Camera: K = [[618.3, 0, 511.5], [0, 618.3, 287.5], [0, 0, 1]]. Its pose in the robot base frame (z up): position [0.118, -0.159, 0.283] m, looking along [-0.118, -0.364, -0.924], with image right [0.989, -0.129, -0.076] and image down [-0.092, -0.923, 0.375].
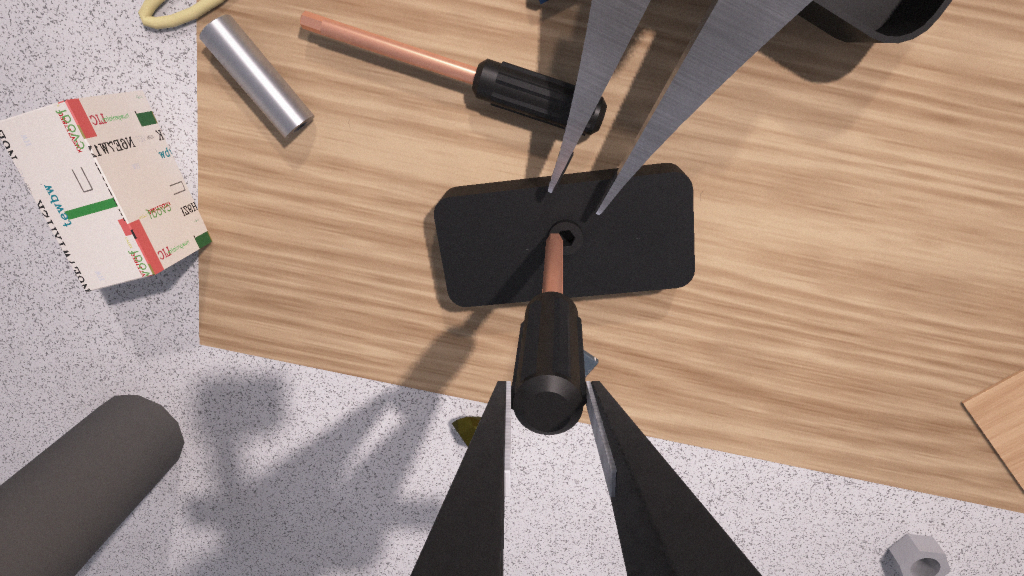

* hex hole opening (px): [565, 238]
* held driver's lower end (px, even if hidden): [554, 240]
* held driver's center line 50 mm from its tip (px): [553, 278]
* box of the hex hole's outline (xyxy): [556, 230, 574, 246]
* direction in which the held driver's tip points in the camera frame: [0.08, -0.37, 0.92]
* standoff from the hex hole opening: 3 mm
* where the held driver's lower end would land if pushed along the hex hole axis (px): [554, 238]
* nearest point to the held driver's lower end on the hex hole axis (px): [565, 241]
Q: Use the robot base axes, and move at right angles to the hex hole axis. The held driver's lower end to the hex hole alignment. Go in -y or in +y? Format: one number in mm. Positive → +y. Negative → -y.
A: -1
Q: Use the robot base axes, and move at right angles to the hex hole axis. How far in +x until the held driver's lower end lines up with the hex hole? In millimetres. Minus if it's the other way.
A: 5
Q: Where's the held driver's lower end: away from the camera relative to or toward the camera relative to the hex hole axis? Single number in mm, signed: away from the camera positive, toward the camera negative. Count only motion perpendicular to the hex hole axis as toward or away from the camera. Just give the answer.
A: 0
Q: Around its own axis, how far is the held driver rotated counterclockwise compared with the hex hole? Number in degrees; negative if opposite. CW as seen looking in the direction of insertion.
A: -7.2
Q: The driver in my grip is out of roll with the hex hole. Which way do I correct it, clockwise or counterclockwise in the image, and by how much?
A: Counterclockwise, by 7.2°.
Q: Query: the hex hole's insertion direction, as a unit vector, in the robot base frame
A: [0.00, 0.00, -1.00]
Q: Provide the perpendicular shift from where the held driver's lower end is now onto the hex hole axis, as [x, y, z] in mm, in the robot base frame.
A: [5.0, -1.0, 0.0]
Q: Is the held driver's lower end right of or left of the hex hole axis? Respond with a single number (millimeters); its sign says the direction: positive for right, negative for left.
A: -5
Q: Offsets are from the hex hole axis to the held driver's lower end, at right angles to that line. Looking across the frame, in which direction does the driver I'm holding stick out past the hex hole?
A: To the left.
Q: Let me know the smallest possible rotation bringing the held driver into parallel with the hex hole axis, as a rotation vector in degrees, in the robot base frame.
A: [0, 0, 0]
